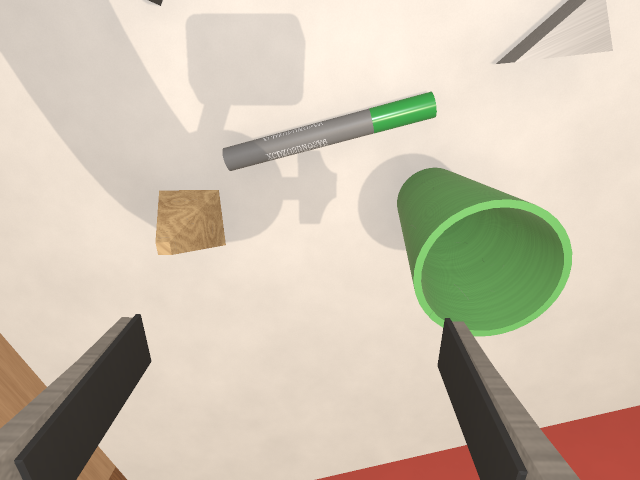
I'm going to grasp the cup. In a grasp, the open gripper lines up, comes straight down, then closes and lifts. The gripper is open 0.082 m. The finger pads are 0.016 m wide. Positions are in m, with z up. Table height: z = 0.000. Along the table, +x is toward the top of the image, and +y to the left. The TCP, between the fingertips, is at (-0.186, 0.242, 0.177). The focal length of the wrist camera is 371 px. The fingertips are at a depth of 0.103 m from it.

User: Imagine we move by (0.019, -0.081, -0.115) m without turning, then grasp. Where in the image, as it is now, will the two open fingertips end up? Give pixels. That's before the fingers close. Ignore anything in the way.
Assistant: (385, 177) and (538, 177)

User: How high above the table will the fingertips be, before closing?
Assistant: 0.063 m

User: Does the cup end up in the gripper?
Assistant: No

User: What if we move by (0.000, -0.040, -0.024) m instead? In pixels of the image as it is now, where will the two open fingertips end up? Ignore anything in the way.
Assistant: (294, 295) and (541, 298)

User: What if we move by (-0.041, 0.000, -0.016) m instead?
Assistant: (188, 401) and (413, 405)

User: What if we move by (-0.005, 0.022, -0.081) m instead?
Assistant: (179, 239) and (347, 240)

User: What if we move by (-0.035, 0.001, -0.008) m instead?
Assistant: (174, 407) and (418, 411)
